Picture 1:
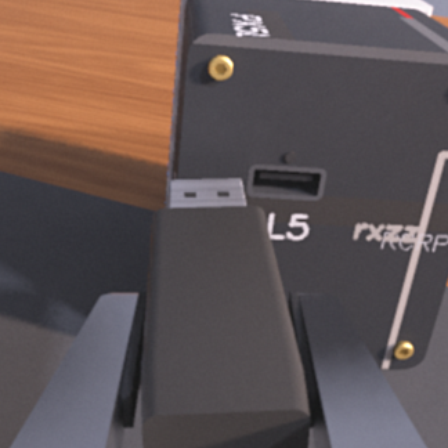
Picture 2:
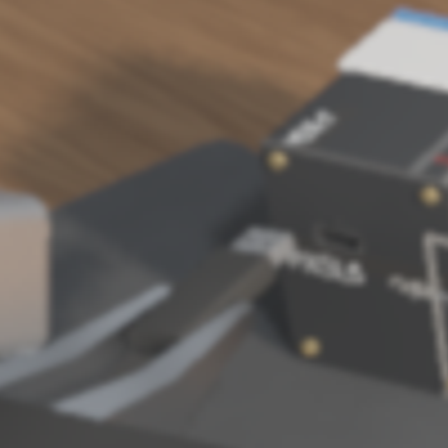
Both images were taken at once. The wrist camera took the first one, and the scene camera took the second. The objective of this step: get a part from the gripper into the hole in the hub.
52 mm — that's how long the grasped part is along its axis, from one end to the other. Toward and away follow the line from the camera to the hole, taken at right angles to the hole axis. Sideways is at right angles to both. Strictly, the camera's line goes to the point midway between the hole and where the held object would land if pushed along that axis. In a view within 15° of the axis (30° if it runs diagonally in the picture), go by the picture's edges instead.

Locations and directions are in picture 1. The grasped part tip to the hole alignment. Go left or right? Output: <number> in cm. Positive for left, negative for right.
-1.4
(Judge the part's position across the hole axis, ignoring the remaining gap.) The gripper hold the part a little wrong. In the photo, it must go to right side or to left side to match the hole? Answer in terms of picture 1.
Right side
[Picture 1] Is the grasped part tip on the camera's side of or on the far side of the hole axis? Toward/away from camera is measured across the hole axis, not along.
Camera's side
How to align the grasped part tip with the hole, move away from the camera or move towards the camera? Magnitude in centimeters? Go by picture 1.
0.5 cm away
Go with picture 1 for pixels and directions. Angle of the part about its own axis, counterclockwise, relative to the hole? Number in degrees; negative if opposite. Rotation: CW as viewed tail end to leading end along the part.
6
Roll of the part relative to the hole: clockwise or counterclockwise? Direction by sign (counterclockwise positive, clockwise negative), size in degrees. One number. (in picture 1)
6
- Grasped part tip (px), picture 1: (205,190)
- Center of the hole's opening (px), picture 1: (286,182)
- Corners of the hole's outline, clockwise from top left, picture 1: (254,168), (321,173), (317,196), (251,192)
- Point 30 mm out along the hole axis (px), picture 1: (319,281)
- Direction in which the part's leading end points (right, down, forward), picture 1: [-0.06, -0.42, 0.90]
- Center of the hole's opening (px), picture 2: (337,240)
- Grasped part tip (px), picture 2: (273,238)
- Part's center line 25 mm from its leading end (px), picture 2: (218,288)
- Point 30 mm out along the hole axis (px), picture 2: (274,301)
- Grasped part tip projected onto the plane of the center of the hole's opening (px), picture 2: (287,225)
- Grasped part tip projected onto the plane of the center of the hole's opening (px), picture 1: (204,173)
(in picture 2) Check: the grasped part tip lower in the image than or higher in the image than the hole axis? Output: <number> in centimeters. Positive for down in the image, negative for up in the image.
-1.1
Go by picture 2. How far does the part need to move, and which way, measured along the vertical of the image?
11 mm toward the bottom
